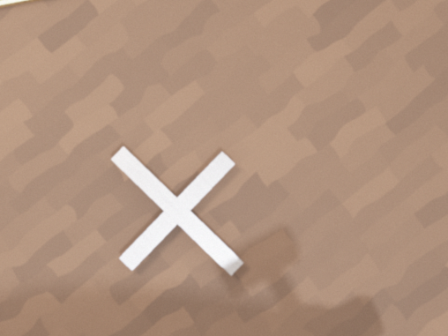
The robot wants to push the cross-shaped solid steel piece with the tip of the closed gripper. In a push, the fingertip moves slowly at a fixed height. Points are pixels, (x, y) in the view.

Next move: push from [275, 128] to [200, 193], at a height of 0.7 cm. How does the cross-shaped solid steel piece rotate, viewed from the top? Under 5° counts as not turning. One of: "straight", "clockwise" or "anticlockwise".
straight
